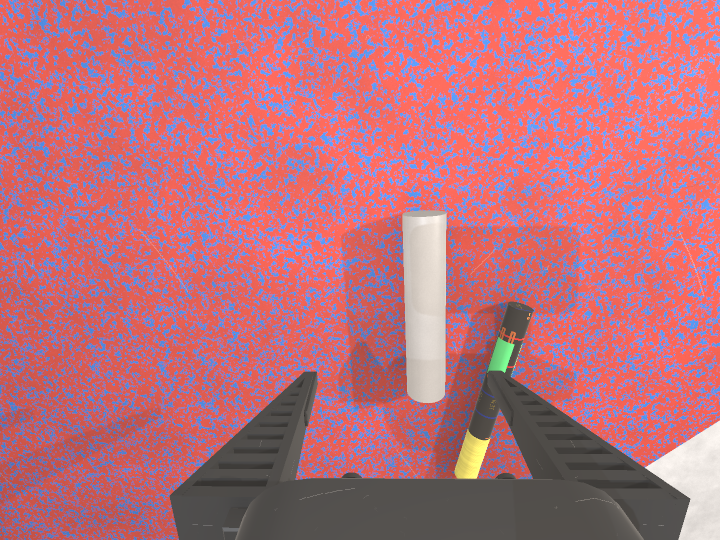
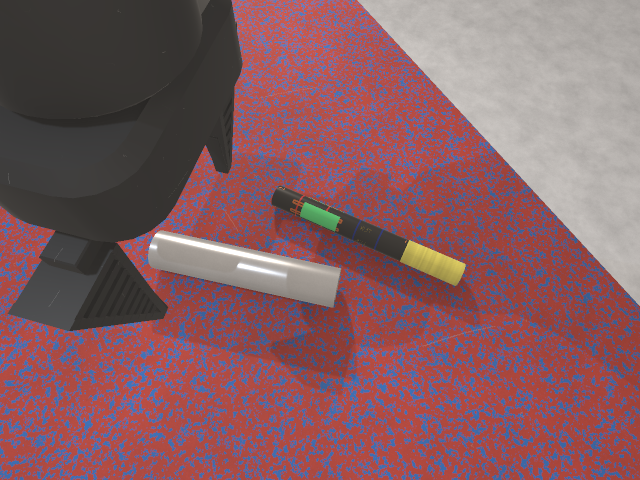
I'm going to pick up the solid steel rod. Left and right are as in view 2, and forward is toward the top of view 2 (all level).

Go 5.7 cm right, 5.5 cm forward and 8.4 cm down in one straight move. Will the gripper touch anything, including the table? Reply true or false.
true
